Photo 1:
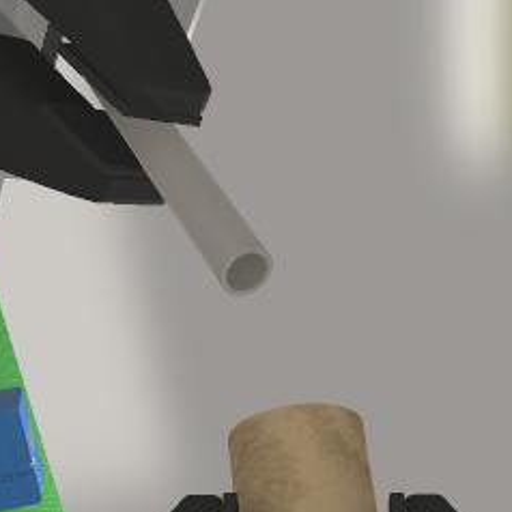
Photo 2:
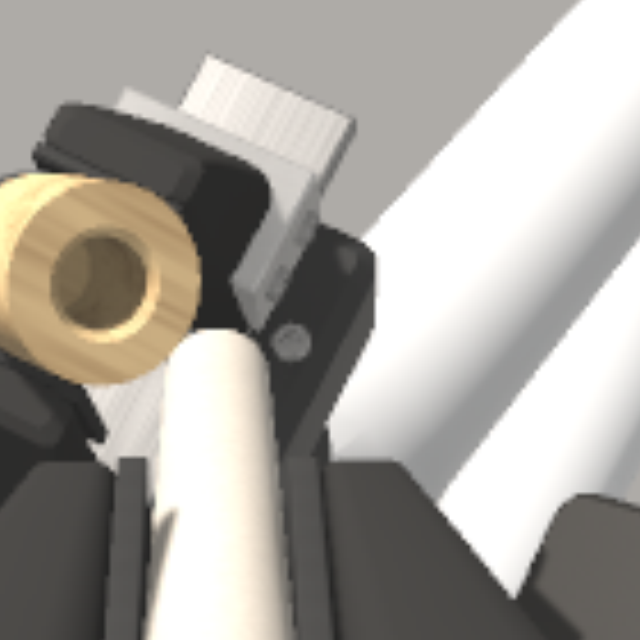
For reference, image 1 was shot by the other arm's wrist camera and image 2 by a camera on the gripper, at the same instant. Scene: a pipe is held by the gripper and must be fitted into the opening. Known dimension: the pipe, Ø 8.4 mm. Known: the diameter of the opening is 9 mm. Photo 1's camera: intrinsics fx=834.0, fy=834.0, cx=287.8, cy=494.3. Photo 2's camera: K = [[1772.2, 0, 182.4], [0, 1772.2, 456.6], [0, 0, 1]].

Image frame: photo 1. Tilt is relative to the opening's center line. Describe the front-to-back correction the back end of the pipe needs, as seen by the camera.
Leaning toward the camera

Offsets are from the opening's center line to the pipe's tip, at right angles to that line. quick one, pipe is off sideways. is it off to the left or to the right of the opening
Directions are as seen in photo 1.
to the left

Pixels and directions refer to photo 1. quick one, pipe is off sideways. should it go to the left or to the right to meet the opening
to the right

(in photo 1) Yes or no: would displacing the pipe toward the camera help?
No

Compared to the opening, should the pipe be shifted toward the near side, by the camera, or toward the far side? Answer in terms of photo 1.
Toward the far side, 3.5 mm.

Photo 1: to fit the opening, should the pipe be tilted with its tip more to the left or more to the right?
left

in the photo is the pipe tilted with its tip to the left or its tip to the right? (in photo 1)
right

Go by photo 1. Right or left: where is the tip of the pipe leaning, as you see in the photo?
right
